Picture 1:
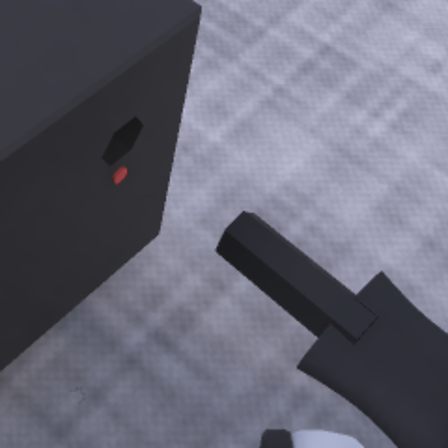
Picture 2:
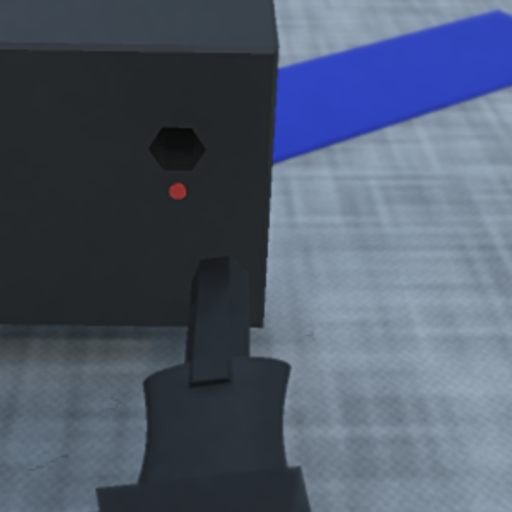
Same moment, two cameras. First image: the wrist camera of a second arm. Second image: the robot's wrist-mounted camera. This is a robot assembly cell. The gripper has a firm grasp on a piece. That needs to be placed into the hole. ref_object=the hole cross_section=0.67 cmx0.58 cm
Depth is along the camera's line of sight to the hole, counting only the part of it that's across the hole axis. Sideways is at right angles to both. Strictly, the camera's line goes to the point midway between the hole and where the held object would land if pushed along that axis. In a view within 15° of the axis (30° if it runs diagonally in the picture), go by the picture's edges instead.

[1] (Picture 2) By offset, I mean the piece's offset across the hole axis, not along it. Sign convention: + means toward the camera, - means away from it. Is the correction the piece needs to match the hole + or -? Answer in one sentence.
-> The correction is +.
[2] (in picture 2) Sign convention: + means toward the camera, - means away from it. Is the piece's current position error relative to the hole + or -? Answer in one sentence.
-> The error is -.
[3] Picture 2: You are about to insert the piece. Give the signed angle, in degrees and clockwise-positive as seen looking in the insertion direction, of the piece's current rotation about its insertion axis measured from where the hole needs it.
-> -12.2°
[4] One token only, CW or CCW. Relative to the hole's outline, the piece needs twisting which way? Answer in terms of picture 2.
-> CW
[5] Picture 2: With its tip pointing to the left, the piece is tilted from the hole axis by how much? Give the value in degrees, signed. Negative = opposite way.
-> -1.1
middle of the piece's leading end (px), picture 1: [233, 231]
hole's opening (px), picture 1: [122, 141]
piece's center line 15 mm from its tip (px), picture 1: [345, 322]
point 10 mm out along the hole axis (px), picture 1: [193, 197]
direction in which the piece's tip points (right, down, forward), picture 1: [-0.69, -0.52, 0.50]
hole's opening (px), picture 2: [177, 149]
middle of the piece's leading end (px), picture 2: [220, 276]
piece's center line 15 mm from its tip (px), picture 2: [216, 380]
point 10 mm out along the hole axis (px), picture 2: [172, 199]
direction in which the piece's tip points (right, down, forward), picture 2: [0.02, -0.56, 0.83]
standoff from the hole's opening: 12.8 mm
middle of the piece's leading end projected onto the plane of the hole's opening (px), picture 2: [221, 207]
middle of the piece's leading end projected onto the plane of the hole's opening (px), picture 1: [147, 162]
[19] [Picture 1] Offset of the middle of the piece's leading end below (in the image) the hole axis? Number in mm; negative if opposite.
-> +0.1
